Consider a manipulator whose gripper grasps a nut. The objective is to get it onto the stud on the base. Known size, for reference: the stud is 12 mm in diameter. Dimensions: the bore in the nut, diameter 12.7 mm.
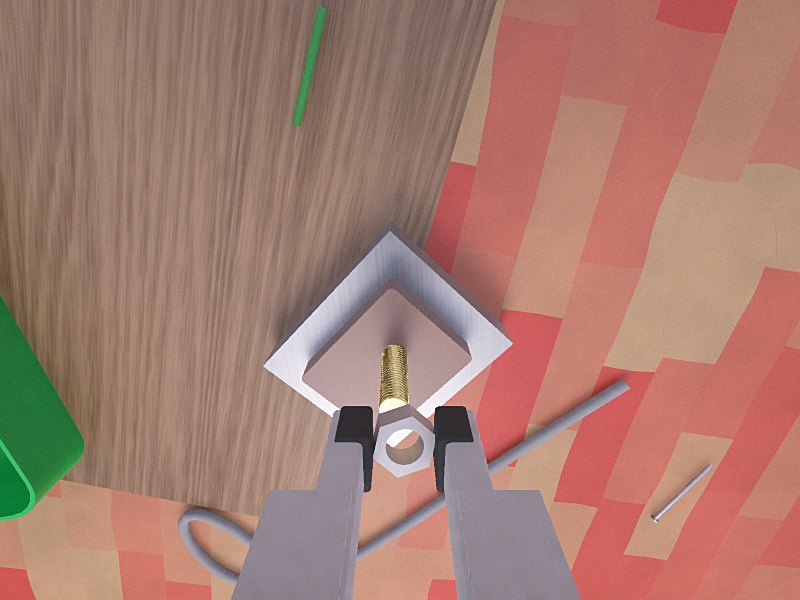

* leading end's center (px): (401, 432)
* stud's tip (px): (393, 410)
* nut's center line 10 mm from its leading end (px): (404, 447)
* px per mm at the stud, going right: 2.6
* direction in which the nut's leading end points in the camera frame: [-0.10, -0.19, 0.98]
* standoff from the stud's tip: 13.1 mm
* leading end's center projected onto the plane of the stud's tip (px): (401, 409)
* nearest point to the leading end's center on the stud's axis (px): (393, 433)
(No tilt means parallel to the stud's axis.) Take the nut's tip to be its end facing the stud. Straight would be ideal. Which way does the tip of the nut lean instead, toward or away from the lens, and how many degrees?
Away from the lens, 11°
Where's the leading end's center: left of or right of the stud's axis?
right
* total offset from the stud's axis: 3.1 mm
